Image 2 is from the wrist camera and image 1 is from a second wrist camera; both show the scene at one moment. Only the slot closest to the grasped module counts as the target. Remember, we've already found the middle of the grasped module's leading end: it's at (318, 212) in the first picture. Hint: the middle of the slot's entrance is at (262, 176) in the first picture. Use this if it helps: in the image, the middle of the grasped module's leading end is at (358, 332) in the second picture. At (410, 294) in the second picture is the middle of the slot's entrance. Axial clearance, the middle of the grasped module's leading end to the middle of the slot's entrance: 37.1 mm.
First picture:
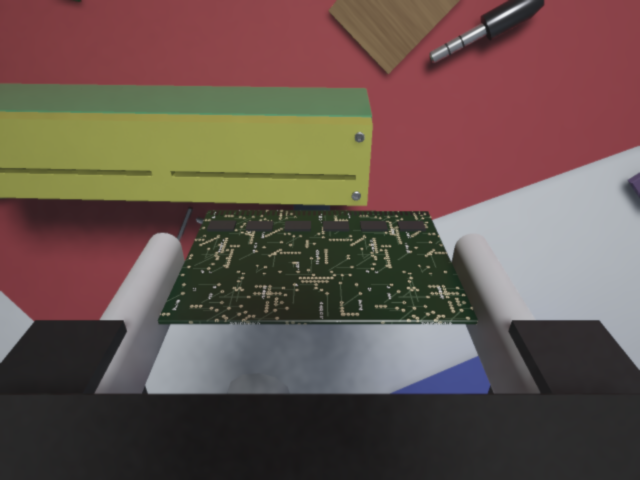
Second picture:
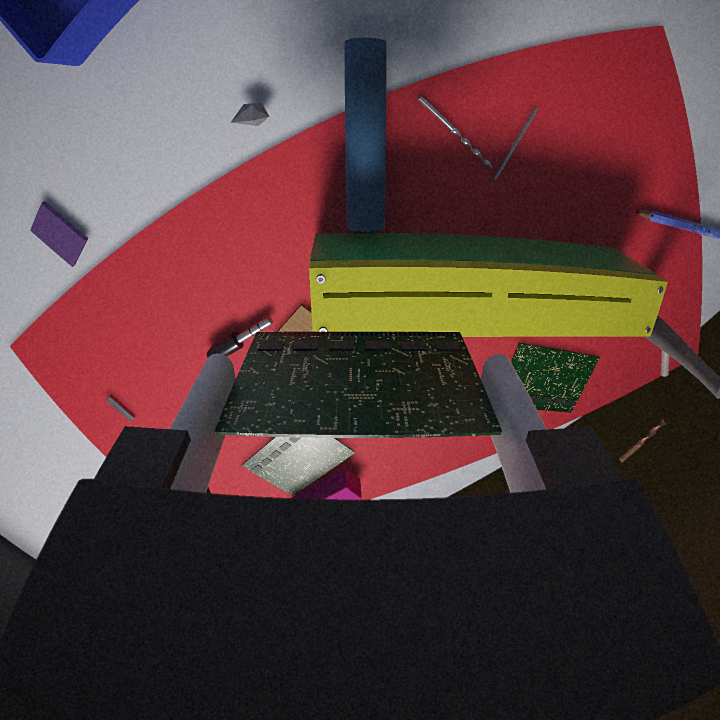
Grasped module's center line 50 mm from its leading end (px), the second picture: (358, 409)
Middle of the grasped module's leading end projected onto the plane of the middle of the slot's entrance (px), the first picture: (321, 174)

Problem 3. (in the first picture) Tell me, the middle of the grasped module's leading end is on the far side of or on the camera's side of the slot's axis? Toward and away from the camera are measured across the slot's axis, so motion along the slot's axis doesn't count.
Camera's side
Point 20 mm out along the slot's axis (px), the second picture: (417, 311)
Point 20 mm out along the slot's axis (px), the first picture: (255, 194)
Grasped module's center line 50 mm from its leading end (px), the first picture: (318, 293)
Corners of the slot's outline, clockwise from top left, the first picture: (172, 171), (353, 175), (353, 180), (173, 176)

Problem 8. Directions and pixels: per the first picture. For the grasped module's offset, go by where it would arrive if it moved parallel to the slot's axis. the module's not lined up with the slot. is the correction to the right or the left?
to the left

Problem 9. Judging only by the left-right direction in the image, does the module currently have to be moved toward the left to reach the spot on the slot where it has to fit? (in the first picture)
Yes
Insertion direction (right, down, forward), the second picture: [-0.05, -0.54, 0.84]

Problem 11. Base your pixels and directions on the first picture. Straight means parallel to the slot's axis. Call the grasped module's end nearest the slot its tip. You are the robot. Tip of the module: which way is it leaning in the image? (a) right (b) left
b

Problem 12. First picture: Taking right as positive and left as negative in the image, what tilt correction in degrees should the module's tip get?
3°
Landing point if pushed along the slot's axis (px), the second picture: (354, 297)

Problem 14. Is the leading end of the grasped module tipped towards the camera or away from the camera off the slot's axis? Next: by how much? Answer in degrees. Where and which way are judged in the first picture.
Away, 1°
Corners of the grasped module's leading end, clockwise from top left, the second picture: (261, 331), (455, 331), (454, 335), (261, 334)
